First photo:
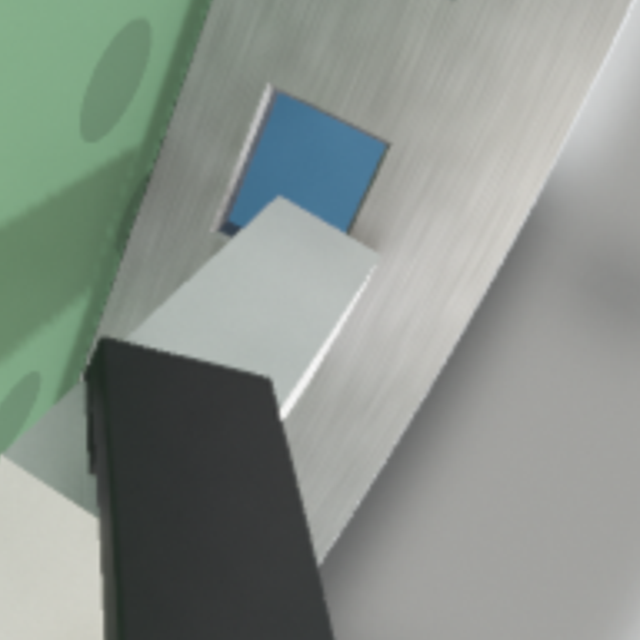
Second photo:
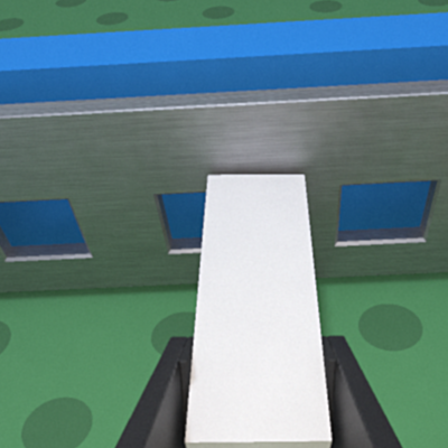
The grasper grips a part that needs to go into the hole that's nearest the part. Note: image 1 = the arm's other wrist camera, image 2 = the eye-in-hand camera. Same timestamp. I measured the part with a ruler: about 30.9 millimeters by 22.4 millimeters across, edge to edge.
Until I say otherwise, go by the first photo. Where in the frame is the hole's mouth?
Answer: [296, 190]
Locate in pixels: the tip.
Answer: [295, 289]
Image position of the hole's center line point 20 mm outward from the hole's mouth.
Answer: [263, 222]
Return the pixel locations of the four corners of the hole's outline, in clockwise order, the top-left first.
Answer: [271, 90], [384, 146], [319, 286], [215, 231]
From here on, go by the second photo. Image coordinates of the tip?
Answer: [256, 205]
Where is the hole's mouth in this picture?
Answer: [208, 223]
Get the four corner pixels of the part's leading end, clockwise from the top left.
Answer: [208, 175], [304, 174], [299, 232], [213, 232]
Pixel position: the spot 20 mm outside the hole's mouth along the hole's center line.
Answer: [205, 260]
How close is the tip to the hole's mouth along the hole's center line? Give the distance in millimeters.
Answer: 2 mm
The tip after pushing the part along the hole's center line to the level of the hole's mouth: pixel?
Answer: [256, 201]
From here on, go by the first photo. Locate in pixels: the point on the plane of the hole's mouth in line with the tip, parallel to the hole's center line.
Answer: [299, 284]
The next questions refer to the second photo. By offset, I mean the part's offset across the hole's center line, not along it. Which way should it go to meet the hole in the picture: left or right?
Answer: Left
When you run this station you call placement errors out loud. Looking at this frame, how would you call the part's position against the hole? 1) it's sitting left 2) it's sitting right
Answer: 2
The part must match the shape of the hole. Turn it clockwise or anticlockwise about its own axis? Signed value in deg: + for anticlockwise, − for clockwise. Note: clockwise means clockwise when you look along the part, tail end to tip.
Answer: +3
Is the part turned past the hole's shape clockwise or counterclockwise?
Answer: clockwise
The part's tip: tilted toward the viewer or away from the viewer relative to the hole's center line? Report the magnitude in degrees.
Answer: 0°
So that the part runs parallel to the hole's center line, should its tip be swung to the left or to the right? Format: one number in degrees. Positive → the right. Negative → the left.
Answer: 0
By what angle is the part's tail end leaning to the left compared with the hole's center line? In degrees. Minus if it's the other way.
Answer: 0
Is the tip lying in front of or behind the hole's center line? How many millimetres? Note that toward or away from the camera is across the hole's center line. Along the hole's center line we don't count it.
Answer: in front, 10 mm
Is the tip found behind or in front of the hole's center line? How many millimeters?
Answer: in front, 10 mm
